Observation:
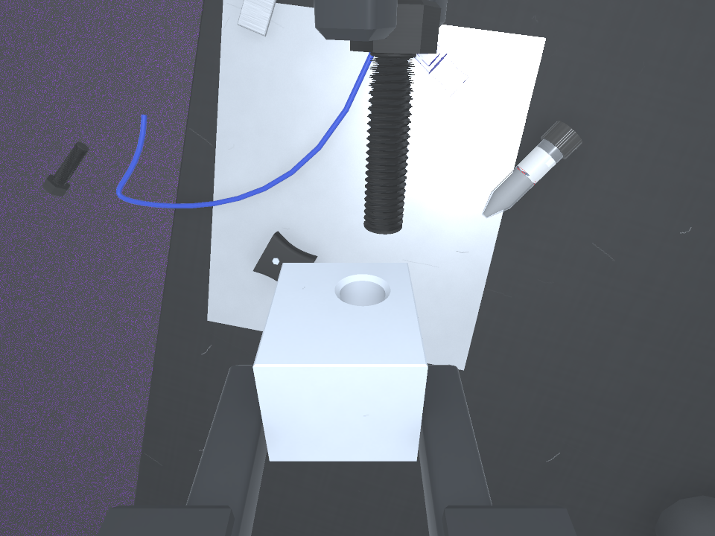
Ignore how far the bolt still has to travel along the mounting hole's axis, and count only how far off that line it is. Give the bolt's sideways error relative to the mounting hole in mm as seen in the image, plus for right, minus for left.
+5 mm

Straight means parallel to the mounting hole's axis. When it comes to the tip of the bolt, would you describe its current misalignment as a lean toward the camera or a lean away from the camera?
Toward

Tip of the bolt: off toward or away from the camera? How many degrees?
Toward, 4°

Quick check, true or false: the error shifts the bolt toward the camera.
False

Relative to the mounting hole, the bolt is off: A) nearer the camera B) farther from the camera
B

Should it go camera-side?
Yes.
